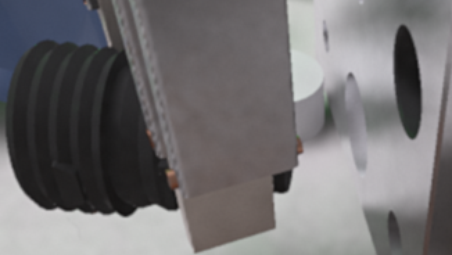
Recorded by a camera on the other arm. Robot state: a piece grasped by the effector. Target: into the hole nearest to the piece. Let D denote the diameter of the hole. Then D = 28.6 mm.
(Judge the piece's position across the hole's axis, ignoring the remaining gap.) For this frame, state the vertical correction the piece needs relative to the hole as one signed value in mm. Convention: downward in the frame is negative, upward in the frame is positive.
+14.9 mm
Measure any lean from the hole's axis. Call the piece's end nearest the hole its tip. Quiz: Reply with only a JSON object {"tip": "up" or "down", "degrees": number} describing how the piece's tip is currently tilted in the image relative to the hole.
{"tip": "down", "degrees": 11}
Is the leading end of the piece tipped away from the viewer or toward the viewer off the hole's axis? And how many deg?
Toward, 12°
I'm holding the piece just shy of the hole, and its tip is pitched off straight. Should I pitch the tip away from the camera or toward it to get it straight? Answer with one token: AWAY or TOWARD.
AWAY
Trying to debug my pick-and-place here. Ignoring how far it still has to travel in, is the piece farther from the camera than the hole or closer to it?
Farther
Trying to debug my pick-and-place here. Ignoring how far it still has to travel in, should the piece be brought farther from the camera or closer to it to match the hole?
Closer
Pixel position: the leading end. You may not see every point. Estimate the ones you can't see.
(290, 150)
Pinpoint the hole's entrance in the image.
(406, 83)
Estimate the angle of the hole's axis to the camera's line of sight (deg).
76°
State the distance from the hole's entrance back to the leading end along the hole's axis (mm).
32.6 mm
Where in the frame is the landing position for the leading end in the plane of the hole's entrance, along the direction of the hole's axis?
(400, 138)
